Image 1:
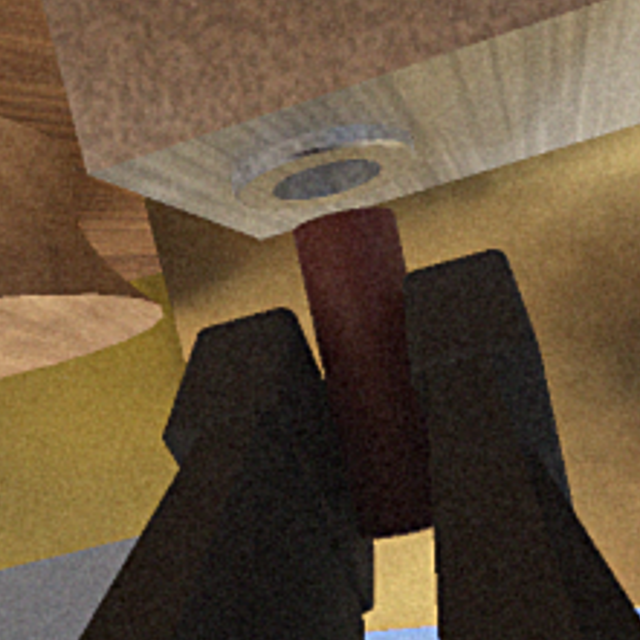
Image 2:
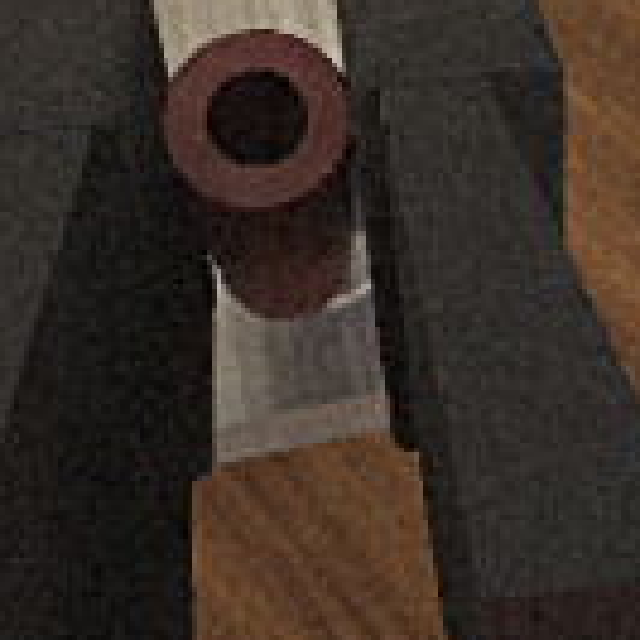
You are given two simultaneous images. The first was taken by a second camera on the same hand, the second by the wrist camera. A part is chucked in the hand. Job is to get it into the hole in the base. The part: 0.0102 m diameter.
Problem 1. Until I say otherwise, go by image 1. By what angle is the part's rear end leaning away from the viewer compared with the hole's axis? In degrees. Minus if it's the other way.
0
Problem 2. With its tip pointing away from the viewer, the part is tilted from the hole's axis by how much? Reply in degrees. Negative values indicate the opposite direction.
0
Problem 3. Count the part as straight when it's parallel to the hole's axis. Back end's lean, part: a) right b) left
b
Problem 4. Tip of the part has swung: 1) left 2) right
2
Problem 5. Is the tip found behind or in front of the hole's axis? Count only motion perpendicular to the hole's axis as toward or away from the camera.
In front
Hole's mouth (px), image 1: [327, 180]
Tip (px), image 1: [343, 223]
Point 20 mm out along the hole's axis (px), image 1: [374, 360]
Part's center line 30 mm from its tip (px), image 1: [408, 520]
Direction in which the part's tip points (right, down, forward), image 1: [-0.21, -0.98, 0.00]
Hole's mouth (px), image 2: [301, 187]
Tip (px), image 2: [284, 252]
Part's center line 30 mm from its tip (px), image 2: [257, 120]
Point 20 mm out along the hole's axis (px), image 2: [279, 101]
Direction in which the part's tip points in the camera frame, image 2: [0.01, 0.33, 0.94]
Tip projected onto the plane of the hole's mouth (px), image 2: [291, 271]
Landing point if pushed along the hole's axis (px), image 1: [327, 159]
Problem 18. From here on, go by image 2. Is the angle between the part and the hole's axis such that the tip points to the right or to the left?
Left
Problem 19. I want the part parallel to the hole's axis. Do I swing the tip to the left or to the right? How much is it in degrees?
Right, 2 degrees
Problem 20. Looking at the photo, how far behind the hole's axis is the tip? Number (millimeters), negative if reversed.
-6
